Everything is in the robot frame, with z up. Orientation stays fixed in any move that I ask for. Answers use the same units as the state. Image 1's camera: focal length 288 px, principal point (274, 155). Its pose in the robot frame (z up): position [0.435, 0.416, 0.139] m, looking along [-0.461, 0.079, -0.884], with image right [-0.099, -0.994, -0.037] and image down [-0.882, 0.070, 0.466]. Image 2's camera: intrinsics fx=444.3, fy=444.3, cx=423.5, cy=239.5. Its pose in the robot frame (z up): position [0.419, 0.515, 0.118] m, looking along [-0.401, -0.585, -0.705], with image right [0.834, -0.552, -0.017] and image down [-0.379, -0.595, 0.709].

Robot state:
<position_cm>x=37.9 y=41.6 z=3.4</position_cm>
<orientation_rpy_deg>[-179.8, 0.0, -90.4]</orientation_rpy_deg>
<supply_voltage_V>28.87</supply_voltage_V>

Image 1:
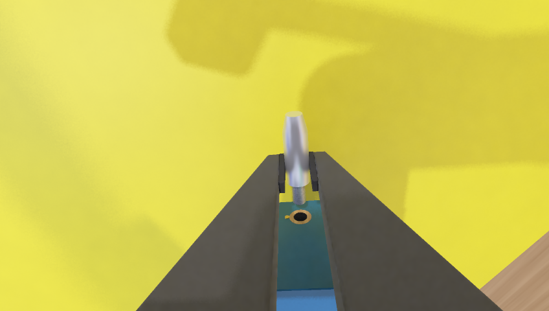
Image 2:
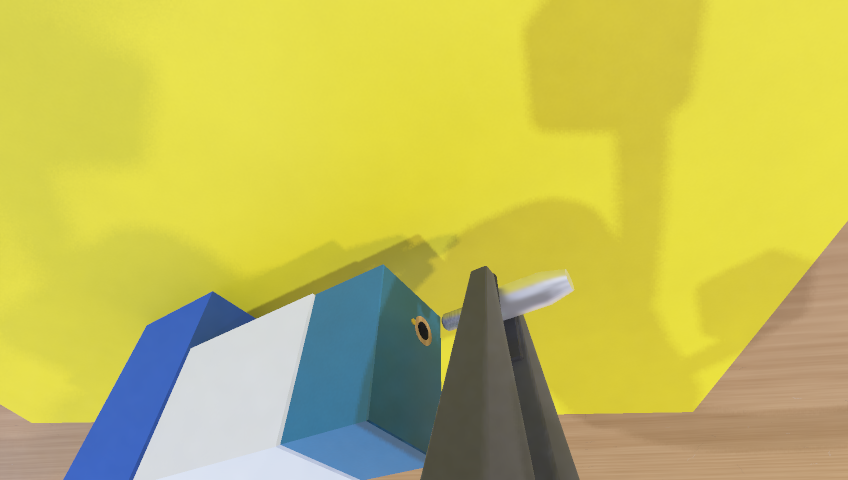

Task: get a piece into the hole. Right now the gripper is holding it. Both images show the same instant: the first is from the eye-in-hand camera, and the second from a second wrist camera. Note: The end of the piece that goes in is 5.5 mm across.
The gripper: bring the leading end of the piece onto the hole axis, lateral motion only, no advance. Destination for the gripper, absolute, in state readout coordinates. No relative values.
x=37.9 y=41.6 z=3.4
